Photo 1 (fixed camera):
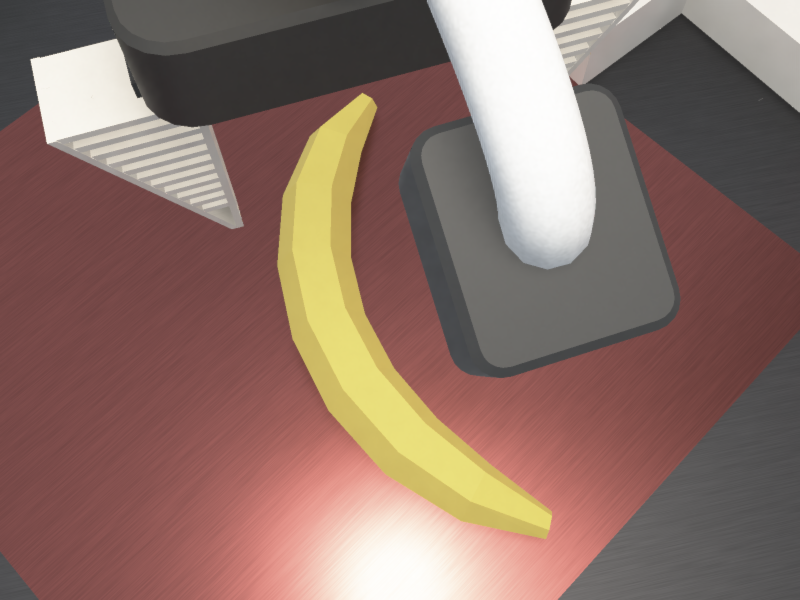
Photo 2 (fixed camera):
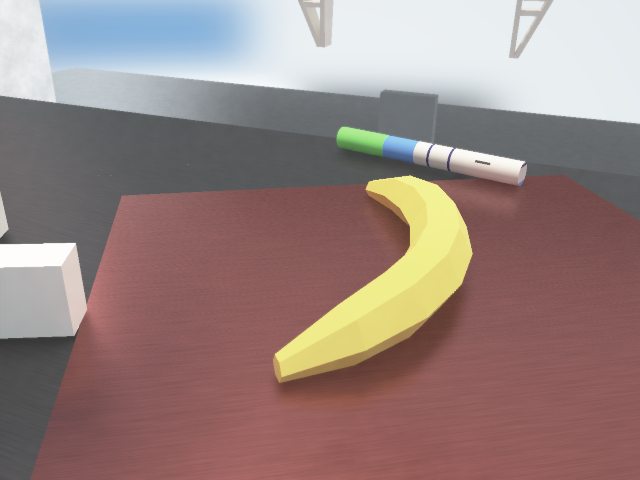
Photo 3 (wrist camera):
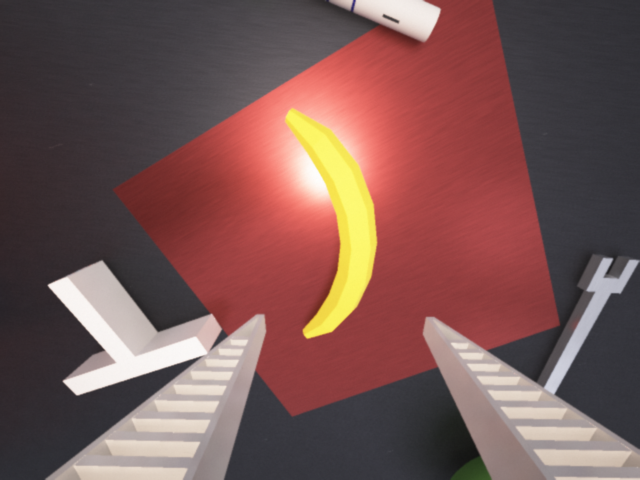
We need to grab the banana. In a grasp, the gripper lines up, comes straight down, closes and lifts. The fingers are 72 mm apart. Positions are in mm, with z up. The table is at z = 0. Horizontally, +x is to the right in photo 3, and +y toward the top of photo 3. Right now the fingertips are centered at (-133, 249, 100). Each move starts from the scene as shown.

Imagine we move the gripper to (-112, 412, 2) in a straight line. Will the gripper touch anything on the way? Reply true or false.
true

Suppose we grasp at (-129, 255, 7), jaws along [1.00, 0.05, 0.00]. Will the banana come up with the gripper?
Yes.

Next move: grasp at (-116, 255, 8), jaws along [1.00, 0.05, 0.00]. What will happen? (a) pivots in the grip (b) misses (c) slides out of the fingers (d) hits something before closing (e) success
e

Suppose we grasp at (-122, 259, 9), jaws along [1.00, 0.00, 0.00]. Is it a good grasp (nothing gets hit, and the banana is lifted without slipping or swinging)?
Yes
